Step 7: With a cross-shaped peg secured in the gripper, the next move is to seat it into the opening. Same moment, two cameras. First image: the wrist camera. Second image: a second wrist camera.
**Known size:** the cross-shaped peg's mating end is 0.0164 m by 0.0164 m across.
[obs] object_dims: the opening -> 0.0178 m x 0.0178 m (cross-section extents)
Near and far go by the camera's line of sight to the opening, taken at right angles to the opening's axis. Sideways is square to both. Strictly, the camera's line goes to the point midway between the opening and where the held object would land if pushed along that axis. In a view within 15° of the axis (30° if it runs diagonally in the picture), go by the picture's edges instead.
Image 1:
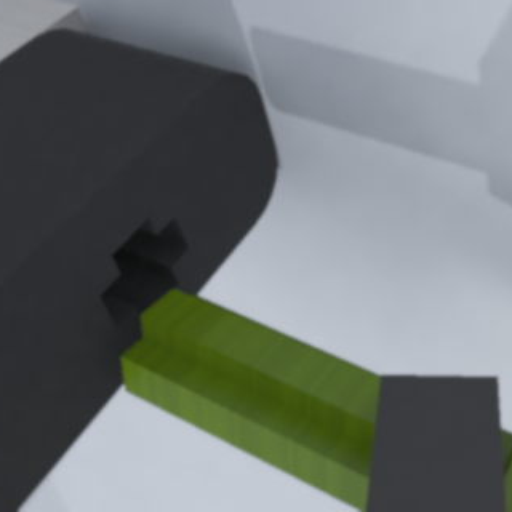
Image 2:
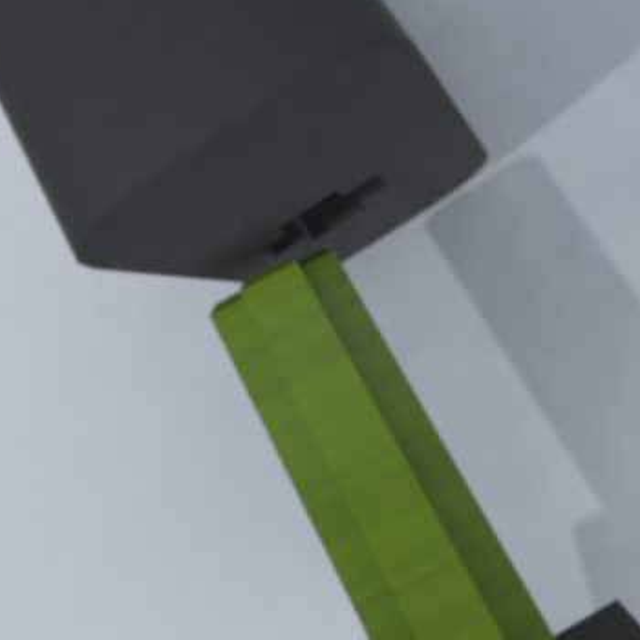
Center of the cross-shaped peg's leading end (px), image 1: [155, 338]
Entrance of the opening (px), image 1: [147, 270]
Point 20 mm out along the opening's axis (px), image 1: [242, 308]
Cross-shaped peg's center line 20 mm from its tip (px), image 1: [252, 383]
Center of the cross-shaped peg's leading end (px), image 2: [269, 279]
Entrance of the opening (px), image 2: [324, 217]
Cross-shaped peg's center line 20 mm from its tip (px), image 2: [354, 439]
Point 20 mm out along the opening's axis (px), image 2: [415, 362]
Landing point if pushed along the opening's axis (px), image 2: [253, 251]
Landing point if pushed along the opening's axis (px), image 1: [137, 330]
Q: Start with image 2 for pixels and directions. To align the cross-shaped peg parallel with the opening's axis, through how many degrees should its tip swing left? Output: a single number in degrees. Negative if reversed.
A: +2.1
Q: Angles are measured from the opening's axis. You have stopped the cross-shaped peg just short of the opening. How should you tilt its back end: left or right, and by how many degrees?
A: Right, 2.1°
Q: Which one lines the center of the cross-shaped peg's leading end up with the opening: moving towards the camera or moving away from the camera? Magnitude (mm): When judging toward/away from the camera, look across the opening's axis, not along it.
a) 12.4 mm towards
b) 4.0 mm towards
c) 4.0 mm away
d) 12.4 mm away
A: c
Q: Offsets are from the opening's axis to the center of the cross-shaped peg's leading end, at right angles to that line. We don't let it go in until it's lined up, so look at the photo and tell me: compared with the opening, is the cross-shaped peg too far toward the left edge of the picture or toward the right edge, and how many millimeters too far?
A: Toward the left edge, 9.7 mm
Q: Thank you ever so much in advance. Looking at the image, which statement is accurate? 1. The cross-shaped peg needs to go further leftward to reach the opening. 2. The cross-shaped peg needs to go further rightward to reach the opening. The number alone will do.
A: 2
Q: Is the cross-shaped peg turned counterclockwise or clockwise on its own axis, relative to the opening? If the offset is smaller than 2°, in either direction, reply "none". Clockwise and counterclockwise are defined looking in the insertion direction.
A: Clockwise
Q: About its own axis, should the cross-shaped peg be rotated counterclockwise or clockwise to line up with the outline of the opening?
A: Counterclockwise
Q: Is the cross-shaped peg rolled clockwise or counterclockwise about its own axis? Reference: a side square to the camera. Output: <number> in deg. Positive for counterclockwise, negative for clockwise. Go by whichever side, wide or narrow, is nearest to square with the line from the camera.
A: +0.3
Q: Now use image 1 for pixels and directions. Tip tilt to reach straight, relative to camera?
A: 1.6° away from the camera.
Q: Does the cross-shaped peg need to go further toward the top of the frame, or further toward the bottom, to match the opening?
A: Further toward the top
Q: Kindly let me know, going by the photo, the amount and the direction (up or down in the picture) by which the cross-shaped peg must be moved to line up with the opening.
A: Up, 9.0 mm
